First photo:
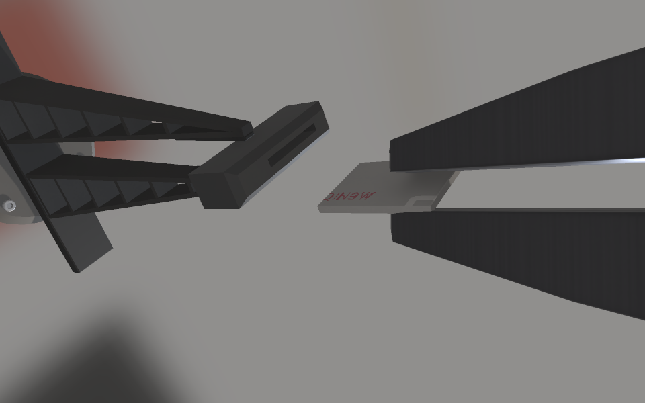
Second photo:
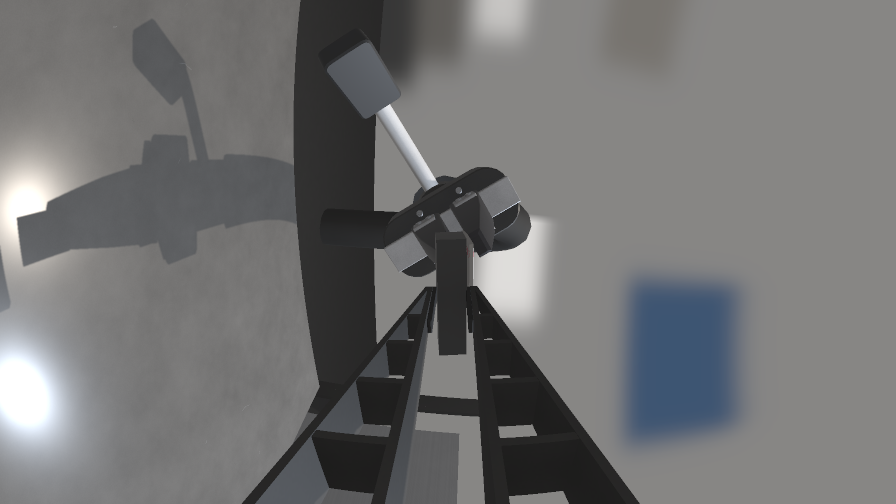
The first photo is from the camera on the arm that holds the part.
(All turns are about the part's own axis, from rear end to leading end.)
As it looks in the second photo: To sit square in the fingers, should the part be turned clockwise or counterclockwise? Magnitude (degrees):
counterclockwise, 30 degrees

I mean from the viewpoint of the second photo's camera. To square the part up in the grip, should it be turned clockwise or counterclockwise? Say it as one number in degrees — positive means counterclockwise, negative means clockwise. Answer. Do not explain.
30
